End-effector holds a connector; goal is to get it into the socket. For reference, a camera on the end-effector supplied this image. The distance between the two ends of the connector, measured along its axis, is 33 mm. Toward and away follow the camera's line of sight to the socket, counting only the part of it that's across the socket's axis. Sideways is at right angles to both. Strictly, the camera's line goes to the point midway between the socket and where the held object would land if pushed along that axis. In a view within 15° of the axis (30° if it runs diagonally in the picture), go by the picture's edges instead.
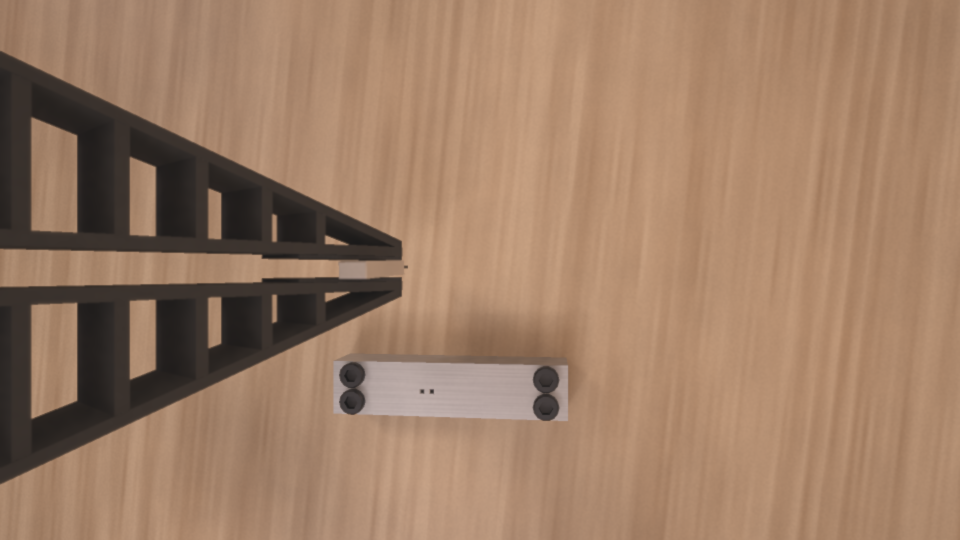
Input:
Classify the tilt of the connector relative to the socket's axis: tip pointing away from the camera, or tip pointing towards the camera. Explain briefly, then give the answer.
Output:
If it were straight, the connector would be seen about 15° from end-on
It's seen about 18° from end-on
Its rear end leans 18 - 15 = 3° away from the camera, so its tip points towards the camera
Answer: towards
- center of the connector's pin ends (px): (402, 266)
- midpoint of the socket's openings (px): (426, 391)
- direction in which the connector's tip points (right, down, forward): [0.18, -0.02, 0.98]
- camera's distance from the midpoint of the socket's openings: 15.1 cm
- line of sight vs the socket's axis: 18°
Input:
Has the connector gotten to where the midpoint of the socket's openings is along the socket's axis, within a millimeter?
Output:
yes
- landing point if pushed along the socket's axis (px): (402, 266)
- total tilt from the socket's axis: 3°
